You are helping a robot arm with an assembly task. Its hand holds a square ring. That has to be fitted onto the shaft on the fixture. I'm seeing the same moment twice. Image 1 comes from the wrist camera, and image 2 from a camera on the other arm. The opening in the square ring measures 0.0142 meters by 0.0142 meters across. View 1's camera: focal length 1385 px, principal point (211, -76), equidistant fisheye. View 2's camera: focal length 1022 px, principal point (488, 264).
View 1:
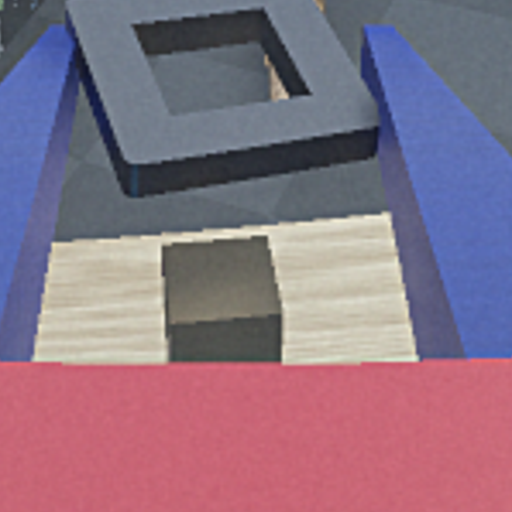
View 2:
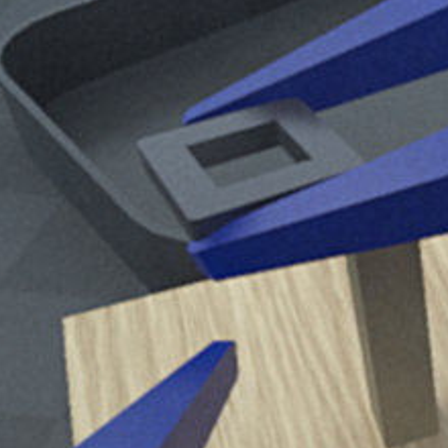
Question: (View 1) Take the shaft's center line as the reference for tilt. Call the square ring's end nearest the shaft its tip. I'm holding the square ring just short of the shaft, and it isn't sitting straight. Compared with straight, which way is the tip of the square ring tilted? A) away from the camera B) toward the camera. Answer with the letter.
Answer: A
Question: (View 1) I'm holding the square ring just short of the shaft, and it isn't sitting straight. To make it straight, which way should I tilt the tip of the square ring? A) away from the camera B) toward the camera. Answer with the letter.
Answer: B
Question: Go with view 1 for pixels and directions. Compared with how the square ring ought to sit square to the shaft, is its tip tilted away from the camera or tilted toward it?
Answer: Away from the camera
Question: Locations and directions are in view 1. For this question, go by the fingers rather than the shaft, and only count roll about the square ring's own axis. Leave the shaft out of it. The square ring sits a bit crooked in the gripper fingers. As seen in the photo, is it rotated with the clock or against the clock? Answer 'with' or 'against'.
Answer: against
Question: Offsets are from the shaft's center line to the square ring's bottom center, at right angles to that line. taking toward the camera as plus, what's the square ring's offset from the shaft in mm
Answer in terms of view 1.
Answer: -17.3 mm
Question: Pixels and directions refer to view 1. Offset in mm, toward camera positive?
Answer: -17.3 mm
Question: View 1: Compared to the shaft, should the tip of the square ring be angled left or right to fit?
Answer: Right.
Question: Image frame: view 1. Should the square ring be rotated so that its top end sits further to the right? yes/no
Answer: no
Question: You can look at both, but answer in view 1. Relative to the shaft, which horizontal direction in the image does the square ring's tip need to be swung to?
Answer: Right
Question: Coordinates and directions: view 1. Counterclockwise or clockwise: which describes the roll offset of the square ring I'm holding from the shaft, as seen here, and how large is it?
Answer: Counterclockwise, 11°.
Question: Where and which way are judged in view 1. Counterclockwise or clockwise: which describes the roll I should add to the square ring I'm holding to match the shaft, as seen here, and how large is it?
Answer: Clockwise, 11°.
